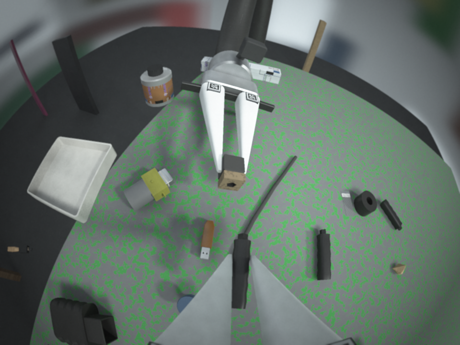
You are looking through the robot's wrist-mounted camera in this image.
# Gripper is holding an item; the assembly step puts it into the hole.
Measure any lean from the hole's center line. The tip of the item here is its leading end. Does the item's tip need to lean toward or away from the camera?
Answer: It needs to lean toward the camera.
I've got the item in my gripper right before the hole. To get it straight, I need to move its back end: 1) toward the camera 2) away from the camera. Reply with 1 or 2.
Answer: 2
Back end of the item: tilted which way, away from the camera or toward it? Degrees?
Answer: Toward the camera, 8°
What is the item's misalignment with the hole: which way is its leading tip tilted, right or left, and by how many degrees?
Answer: Right, 6 degrees
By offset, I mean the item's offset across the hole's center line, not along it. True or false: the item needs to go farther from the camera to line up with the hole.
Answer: False
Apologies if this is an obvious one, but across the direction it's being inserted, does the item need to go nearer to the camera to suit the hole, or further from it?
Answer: nearer
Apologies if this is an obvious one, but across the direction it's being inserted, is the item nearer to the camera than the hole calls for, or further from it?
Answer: further
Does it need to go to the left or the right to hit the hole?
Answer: left
